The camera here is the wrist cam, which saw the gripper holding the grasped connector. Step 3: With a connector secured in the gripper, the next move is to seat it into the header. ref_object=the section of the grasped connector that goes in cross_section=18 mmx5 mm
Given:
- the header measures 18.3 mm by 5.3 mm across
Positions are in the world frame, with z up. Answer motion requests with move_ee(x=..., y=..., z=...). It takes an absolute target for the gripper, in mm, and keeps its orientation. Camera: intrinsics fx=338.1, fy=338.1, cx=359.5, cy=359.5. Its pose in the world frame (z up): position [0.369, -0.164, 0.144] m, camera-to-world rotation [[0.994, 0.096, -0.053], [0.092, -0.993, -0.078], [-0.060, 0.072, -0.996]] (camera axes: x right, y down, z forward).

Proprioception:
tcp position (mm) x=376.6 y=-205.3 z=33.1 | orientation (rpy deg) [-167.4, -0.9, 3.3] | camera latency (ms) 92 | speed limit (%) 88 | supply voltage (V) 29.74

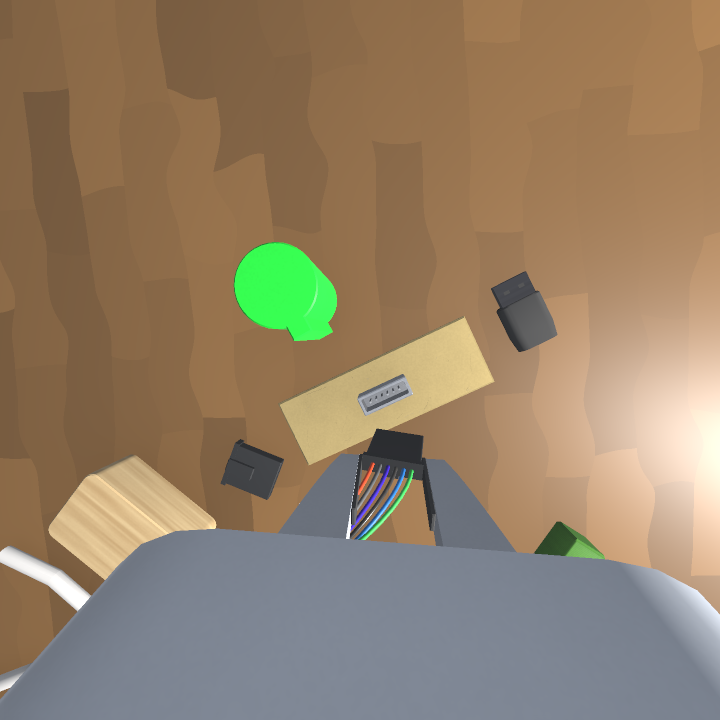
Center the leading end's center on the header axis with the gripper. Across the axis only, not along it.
move_ee(x=369.9, y=-191.0, z=33.1)
